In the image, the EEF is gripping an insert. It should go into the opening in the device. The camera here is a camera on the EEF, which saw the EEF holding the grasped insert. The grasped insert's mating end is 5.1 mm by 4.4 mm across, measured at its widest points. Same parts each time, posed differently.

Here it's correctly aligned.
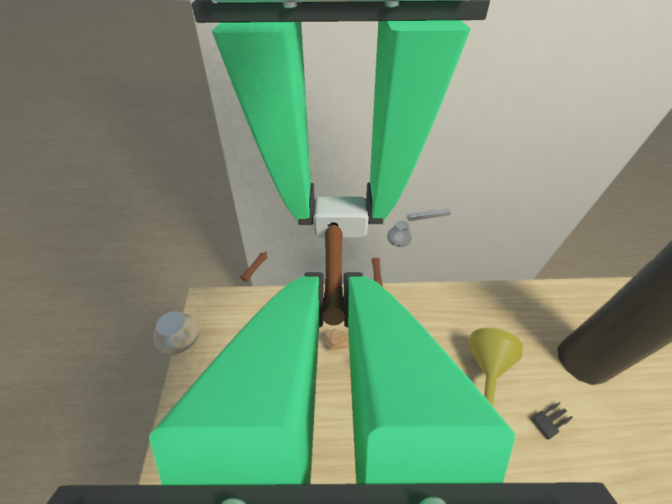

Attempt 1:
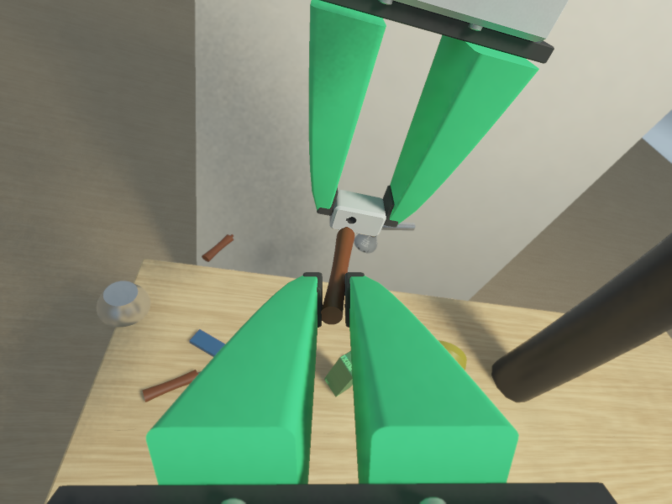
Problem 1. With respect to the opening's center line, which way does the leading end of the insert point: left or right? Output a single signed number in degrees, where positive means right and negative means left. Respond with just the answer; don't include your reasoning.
8

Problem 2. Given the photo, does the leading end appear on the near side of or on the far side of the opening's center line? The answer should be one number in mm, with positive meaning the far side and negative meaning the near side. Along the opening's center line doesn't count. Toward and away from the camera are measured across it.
0.6

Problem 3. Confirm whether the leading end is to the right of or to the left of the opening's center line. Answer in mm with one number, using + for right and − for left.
-2.9
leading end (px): (346, 229)

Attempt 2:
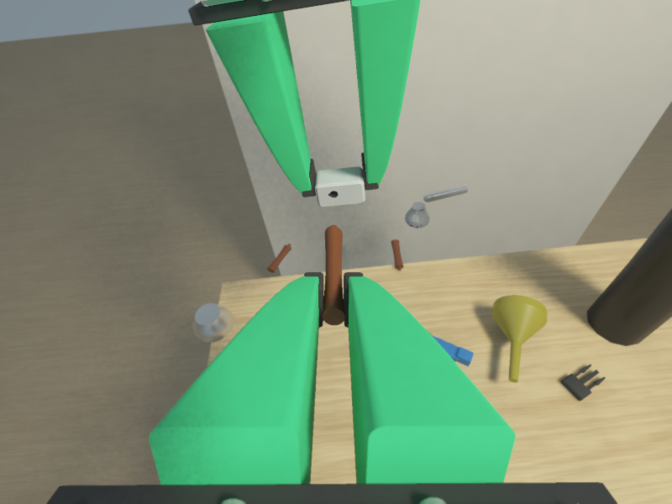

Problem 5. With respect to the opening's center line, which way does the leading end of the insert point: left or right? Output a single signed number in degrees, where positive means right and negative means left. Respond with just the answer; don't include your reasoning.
0

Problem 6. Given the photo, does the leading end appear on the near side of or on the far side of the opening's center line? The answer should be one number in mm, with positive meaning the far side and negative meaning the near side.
-0.2

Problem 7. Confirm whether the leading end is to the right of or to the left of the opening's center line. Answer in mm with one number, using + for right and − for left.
0.0
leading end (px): (333, 227)

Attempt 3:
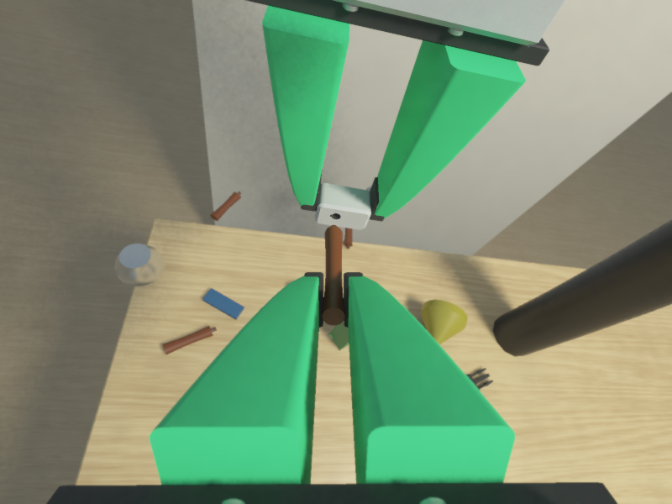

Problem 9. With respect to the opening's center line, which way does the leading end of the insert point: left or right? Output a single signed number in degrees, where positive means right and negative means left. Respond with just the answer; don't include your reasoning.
-2

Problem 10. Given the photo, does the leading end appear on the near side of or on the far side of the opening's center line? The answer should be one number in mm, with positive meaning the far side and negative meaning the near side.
0.9

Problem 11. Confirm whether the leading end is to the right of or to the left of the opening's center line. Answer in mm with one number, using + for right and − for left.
-1.0
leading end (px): (333, 227)
